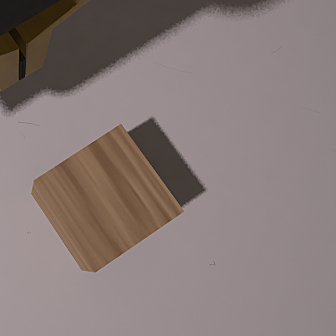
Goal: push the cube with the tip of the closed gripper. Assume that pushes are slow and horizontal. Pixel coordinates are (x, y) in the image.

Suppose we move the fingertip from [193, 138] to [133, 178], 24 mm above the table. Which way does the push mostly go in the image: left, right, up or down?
left

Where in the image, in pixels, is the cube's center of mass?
[100, 201]

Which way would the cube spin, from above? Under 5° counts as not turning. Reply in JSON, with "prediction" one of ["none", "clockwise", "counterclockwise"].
{"prediction": "none"}
